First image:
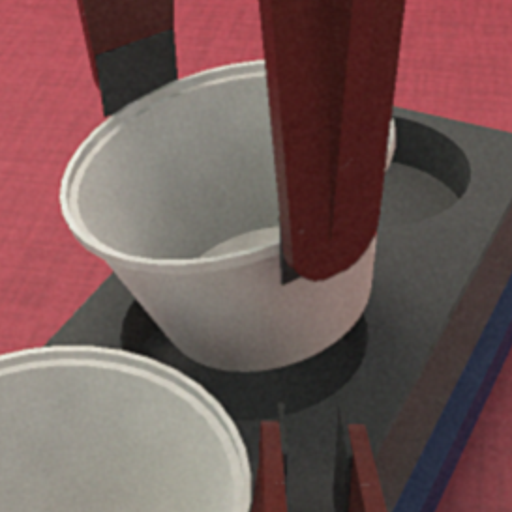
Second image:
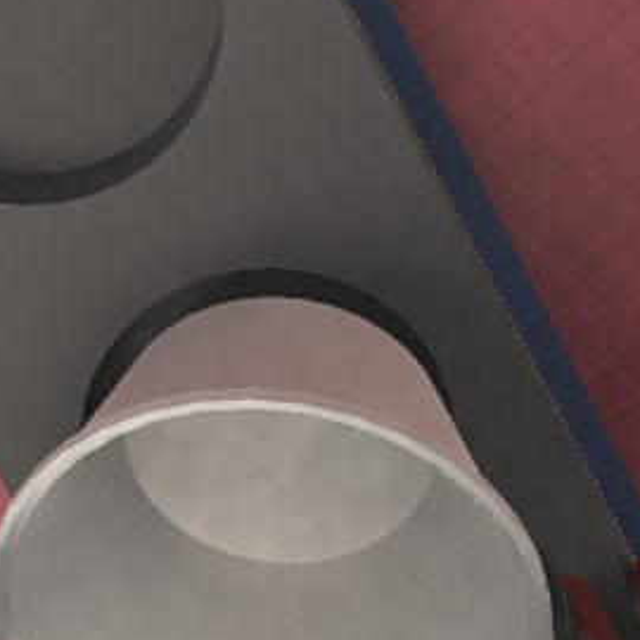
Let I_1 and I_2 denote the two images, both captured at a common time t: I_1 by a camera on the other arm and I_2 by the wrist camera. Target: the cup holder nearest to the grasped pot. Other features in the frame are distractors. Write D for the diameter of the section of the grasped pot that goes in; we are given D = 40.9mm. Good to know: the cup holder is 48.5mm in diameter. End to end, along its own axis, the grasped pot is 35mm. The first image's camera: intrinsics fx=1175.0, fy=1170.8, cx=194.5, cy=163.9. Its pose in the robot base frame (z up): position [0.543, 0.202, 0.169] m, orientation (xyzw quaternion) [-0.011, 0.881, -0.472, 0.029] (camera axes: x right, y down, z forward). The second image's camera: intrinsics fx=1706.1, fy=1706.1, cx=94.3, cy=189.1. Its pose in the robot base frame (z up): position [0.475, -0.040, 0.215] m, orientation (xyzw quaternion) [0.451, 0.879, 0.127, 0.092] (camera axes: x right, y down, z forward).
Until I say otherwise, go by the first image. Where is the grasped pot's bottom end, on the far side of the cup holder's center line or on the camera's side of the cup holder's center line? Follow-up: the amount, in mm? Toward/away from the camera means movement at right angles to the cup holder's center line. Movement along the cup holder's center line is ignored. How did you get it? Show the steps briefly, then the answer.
The first image: leading end at [266, 294], cup holder at [243, 329]
The second image: leading end at [279, 436], cup holder at [266, 443]
Let g be the gap along the axis, d the offset away from the first image's camera, and s the offset to the right in the first image
s ≈ 4.5 mm
In the first image it looks 6.7 mm out along the axis: 0.75 g + 0.66 d - 0.01 s = 6.7
In the second image it looks -0.7 mm out along the axis: 0.45 g - 0.59 d - 0.67 s = -0.7
Solving: g = 7.4 mm, d = 1.8 mm
Final answer: Far side, 1.8 mm
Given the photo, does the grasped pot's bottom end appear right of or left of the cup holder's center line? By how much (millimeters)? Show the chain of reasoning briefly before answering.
Leading end at [266, 294], cup holder at [243, 329]
Gap along the axis ≈ 7.5 mm
Pushed straight in, it lands at [266, 323]
Its miss has a component of 22.9 px right
Scale that way ≈ 5.09 px/mm
Offset = 22.9 / 5.09 = 4.5 mm
Final answer: Right, 4.5 mm
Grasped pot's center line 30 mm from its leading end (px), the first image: [229, 171]
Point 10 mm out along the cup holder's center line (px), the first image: [242, 290]
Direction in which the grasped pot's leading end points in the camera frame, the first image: [0.25, 0.80, 0.55]
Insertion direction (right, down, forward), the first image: [0.04, 0.83, 0.55]
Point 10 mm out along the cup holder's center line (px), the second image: [270, 479]
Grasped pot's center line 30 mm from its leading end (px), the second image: [264, 602]
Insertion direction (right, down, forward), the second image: [0.05, -0.31, 0.95]
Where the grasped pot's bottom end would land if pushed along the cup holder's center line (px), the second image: [276, 410]
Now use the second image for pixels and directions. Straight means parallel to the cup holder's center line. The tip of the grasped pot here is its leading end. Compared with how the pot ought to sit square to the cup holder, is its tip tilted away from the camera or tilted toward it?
Toward it
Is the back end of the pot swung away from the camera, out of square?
Yes
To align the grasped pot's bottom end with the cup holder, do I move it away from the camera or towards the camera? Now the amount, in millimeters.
Away, 4.5 mm
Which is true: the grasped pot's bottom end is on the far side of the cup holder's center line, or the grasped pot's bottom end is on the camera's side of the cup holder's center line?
Camera's side
